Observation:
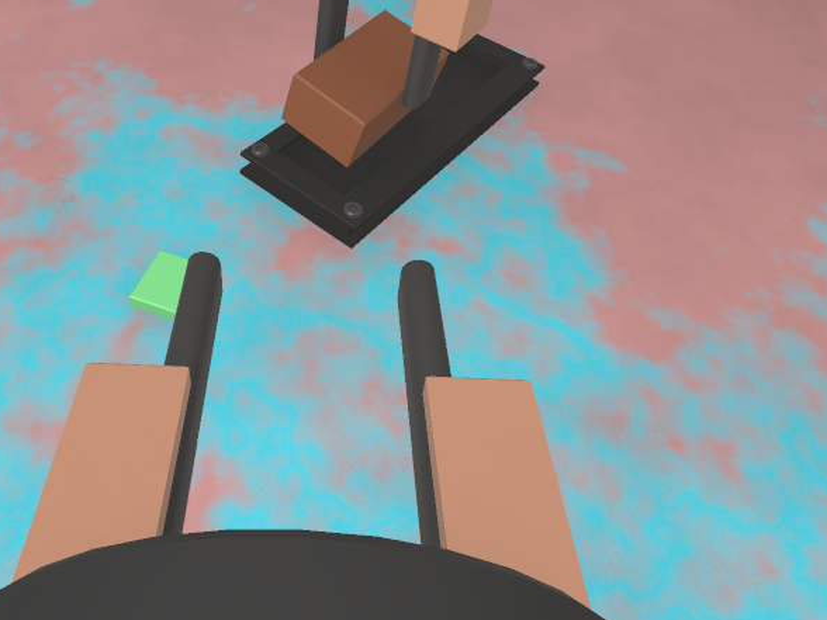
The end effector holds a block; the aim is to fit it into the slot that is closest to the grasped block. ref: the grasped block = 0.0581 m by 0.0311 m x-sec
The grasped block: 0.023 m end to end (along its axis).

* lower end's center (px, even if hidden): (358, 106)
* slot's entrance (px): (358, 136)
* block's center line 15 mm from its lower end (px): (369, 78)
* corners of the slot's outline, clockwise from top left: (276, 151), (370, 86), (436, 122), (344, 195)
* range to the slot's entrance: 29.8 cm
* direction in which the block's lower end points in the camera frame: [-0.21, 0.60, 0.77]
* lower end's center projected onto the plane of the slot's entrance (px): (353, 140)
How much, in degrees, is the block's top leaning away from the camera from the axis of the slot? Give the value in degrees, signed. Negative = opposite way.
-6
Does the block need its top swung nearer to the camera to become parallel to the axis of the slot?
no
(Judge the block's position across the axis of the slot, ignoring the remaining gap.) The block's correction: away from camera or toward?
Away from the camera.
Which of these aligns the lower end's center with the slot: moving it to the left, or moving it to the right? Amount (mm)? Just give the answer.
right, 2 mm
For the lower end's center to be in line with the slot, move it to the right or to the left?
right
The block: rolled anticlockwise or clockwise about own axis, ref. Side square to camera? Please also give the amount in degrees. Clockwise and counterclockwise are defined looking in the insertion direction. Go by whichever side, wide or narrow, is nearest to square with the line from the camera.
clockwise, 21°
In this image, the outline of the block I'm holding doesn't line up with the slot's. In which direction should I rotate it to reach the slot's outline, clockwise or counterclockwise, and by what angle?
Clockwise, 4°.
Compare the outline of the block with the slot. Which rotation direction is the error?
Counterclockwise
